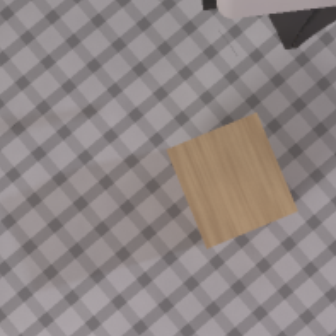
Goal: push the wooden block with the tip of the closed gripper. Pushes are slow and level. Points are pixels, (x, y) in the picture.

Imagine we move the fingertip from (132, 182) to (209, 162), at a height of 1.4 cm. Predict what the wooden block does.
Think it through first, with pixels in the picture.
In the picture, it goes mostly right.
The center of mass is at (231, 183).
The push's line passes above the center of mass.
Pushing right, above the center of mass, turns it clockwise.
Answer: It slides, and turns clockwise by about 35° (seen from above).
